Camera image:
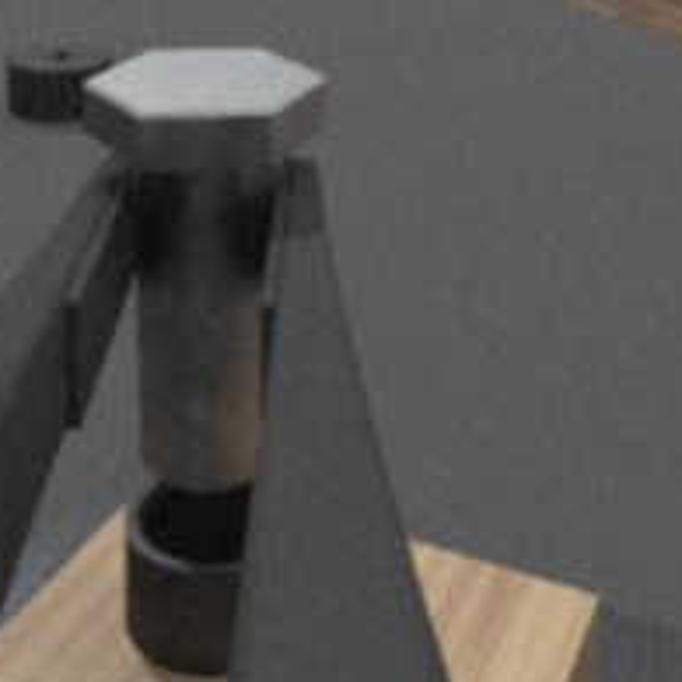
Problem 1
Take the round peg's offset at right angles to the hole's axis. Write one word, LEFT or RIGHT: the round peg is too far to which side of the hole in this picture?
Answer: LEFT

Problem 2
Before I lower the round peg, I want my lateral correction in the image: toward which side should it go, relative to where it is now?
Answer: The right.

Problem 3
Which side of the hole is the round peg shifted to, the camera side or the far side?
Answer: The far side, 4.9 mm.

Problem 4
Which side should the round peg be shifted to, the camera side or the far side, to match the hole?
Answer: The camera side, 4.9 mm.

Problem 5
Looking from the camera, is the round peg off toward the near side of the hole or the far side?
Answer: Far side
